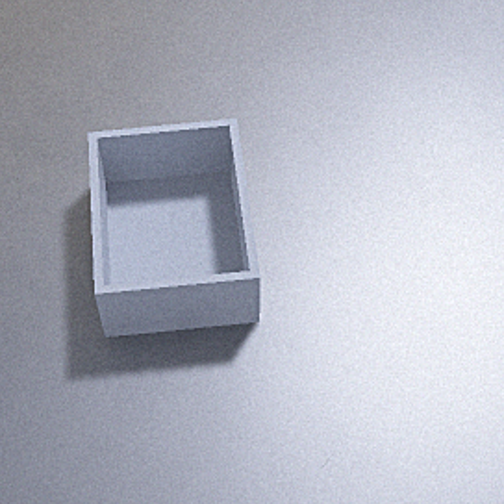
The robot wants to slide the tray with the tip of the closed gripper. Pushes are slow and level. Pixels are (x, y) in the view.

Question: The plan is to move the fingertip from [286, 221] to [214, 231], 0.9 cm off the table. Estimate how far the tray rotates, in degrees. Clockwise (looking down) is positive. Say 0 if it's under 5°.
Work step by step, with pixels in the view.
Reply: In the view, it goes mostly left.
The center of mass is at [173, 231]. Projected to the push's height, it's at [173, 237].
The push's line passes through the center of mass.
Pushing left, through the center of mass, slides it with almost no turn.
Answer: 0
